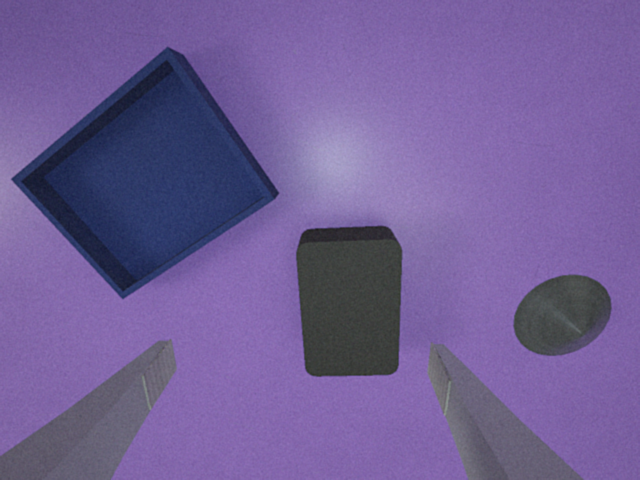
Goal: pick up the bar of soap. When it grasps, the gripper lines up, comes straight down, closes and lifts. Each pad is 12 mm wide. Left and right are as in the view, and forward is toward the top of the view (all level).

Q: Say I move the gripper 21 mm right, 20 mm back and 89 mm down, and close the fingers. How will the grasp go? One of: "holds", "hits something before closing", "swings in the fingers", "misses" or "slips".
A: holds
